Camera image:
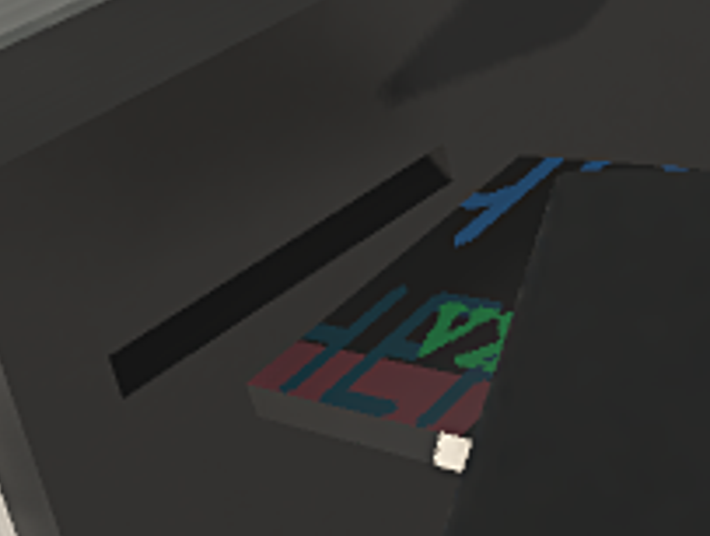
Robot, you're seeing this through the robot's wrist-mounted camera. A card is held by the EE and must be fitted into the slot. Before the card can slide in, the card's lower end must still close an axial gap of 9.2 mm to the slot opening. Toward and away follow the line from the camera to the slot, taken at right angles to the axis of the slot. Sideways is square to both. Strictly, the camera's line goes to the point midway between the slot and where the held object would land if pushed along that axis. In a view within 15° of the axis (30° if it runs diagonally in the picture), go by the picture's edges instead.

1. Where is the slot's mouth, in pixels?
(296, 260)
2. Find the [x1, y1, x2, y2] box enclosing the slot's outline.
[108, 142, 452, 399]
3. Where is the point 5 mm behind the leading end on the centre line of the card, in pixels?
(455, 280)
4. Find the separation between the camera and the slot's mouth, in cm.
10.6 cm
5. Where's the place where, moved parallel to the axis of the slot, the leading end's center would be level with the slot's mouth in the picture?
(324, 217)
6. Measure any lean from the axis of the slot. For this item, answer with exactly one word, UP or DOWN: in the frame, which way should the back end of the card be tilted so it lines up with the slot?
DOWN
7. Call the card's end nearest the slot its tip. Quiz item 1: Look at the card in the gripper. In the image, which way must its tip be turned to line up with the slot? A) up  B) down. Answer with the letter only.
A
